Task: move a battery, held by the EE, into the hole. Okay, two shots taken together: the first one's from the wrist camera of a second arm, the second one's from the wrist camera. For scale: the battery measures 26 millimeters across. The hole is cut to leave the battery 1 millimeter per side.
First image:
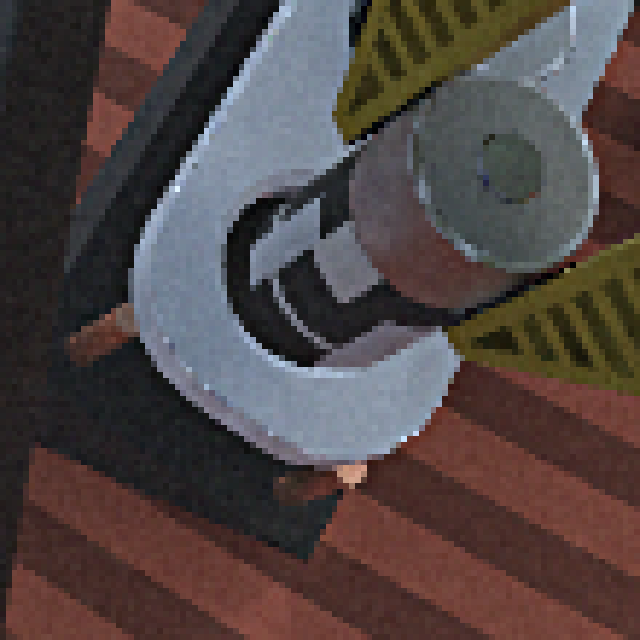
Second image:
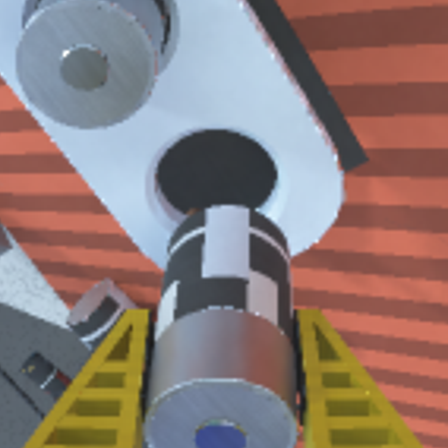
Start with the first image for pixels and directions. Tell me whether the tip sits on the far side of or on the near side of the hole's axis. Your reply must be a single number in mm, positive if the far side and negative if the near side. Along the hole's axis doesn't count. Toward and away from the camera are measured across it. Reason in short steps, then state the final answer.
The first image: tip at [334, 280], hole at [315, 272]
The second image: tip at [228, 256], hole at [216, 189]
Let g be the gap along the axis, d the offset away from the first image's camera, and s the offset downward in the first image
s ≈ 2.3 mm
In the first image it looks 1.7 mm out along the axis: 0.49 g + 0.87 d - 0.01 s = 1.7
In the second image it looks 14.1 mm out along the axis: 0.52 g - 0.85 d - 0.05 s = 14.1
Solving: g = 15.9 mm, d = -7.0 mm
Answer: -7.0
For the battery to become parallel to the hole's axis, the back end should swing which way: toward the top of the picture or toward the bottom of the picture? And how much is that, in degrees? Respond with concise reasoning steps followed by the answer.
Tip at [334, 280]
50 mm back along its center line: [508, 168]
If it were straight, that would be at [515, 179]
The difference has a component of 13.4 px toward the top of the picture
At about 8.3 px/mm, that's 13.4 / 8.3 = 1.6 mm
Its back end leans asin(1.6 / 50) = 2° that way, so its tip points toward the bottom of the picture
Answer: 2 deg down
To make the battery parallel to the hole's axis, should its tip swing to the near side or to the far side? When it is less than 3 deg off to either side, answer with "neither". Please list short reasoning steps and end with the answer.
If it were straight, the battery would be seen about 30° from end-on
It's seen about 30° from end-on
Its back end leans 30 - 30 = 0°
Answer: neither
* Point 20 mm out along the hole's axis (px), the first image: [376, 238]
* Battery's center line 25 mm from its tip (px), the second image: [225, 334]
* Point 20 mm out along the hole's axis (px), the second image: [215, 240]
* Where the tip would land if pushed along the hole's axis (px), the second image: [228, 214]
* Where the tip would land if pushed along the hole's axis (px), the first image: [287, 306]
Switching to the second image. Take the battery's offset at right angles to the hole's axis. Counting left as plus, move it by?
2.6 mm
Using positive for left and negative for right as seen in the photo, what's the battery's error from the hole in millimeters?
-2.6 mm
